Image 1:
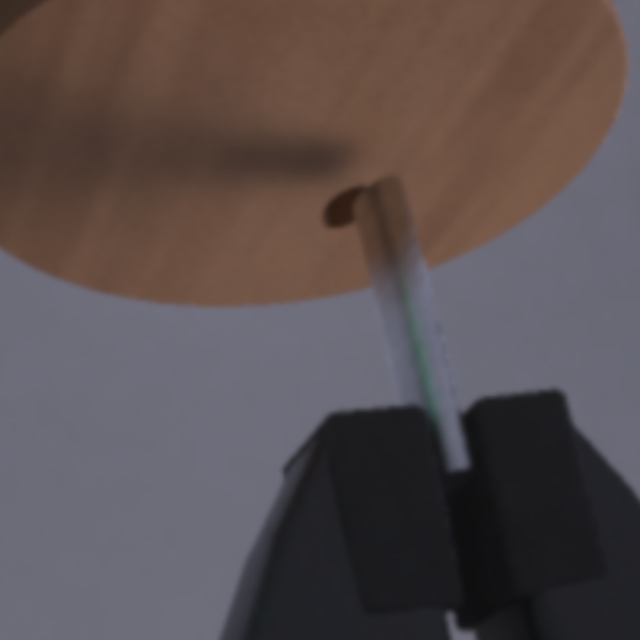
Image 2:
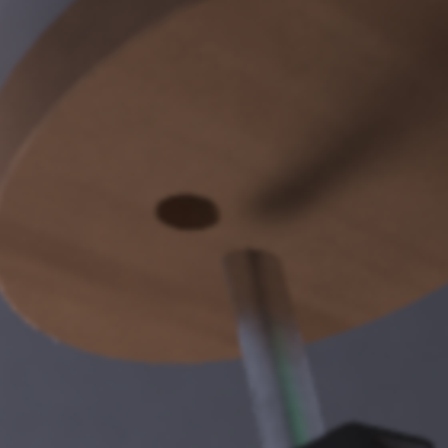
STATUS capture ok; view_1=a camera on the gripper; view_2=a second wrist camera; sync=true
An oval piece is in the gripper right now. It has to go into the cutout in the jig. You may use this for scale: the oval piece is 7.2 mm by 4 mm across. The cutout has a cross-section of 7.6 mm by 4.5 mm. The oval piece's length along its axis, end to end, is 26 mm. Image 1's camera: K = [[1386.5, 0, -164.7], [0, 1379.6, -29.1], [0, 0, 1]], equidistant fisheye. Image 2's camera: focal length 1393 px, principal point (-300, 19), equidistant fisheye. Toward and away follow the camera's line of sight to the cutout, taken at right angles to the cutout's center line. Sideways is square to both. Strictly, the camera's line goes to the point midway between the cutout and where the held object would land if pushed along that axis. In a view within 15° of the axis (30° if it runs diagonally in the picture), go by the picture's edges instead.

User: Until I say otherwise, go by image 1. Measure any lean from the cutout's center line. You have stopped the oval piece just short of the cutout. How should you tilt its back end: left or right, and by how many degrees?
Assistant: Left, 4°
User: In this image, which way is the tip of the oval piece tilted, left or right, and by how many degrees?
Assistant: Left, 4 degrees
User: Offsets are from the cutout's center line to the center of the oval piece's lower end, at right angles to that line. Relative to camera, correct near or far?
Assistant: Far
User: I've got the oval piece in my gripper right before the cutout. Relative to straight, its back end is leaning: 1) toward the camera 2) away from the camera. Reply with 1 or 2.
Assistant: 2
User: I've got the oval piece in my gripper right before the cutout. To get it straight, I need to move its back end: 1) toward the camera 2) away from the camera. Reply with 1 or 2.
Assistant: 1
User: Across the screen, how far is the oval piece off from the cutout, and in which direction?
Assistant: 2.9 mm to the right
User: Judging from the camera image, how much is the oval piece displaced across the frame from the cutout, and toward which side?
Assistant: 2.9 mm toward the right
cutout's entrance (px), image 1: (347, 207)
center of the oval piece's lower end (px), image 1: (378, 197)
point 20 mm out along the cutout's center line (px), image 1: (376, 411)
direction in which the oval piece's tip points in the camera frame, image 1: [-0.01, -0.76, 0.64]
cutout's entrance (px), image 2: (188, 212)
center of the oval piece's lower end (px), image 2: (252, 262)
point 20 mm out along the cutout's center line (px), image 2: (252, 420)
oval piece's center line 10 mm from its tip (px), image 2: (277, 366)
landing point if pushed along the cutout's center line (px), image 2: (241, 232)
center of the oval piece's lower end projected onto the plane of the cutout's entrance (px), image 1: (372, 165)
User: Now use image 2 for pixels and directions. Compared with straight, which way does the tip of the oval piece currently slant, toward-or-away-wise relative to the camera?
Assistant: Toward the camera
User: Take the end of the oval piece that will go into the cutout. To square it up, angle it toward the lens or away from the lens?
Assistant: Away from the lens
